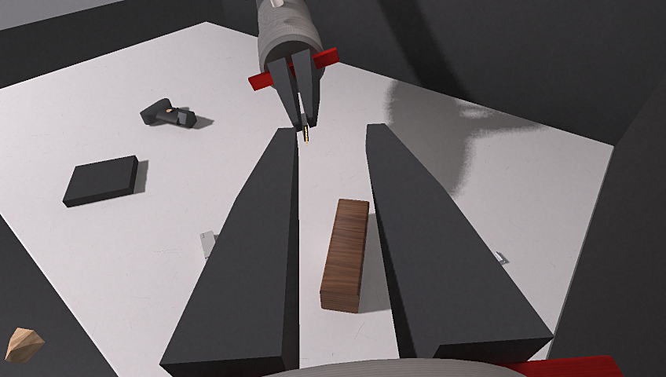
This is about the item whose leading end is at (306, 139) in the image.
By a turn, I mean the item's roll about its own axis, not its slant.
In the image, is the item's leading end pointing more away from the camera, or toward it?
Toward
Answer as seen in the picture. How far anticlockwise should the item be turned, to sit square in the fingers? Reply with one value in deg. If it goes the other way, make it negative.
15.4
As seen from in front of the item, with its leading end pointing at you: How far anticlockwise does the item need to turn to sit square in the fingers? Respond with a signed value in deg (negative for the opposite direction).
15.4
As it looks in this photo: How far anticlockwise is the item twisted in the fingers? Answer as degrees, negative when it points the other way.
-15.4
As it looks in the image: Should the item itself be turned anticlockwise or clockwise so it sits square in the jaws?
Anticlockwise
